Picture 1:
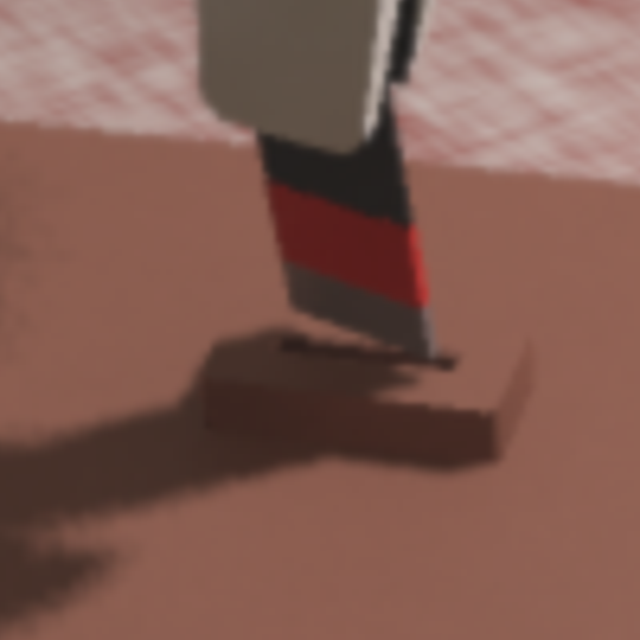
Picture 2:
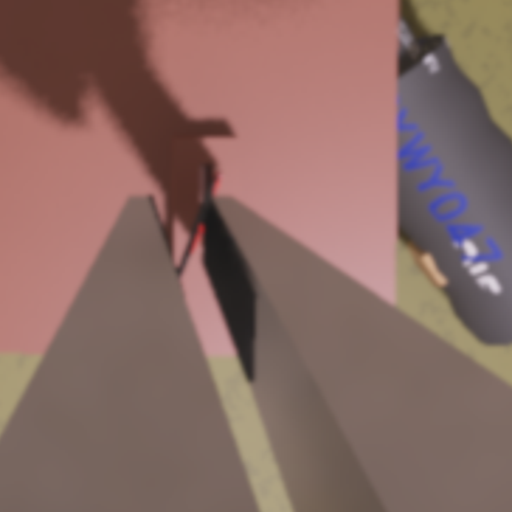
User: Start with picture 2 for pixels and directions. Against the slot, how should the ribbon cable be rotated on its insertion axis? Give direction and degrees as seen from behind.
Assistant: Anticlockwise 19.9°

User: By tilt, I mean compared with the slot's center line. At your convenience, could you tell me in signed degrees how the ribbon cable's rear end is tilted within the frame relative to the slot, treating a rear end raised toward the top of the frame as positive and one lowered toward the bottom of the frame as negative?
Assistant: +2.6°

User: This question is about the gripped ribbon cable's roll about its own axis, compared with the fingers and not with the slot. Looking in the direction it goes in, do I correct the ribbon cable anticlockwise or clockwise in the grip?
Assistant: anticlockwise

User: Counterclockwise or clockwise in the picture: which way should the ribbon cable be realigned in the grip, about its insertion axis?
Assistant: counterclockwise

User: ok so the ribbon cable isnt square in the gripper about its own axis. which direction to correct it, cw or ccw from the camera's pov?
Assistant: ccw

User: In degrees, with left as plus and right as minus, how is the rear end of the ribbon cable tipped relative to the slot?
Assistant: +5.5°
